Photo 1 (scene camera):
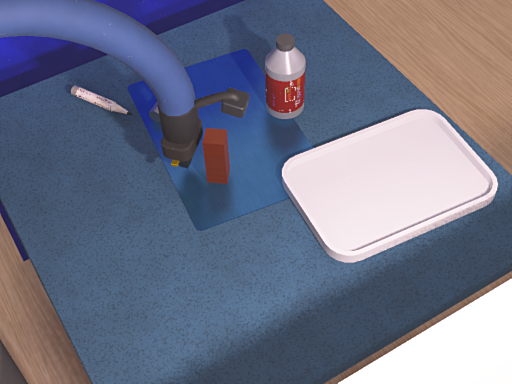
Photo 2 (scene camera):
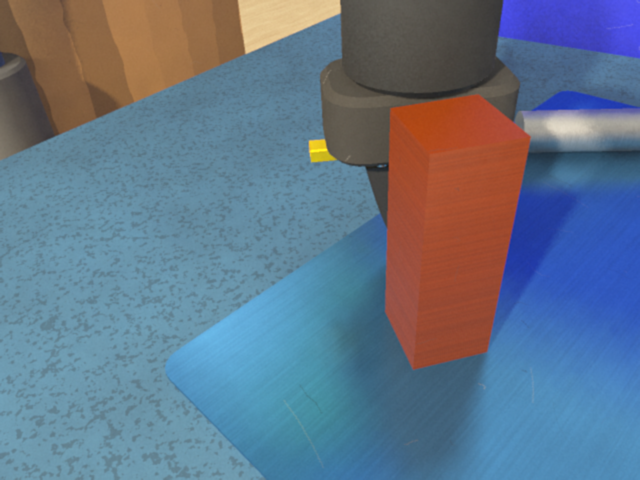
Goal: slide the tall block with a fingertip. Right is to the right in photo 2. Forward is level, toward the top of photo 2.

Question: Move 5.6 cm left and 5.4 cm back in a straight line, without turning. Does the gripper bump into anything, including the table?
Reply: Yes
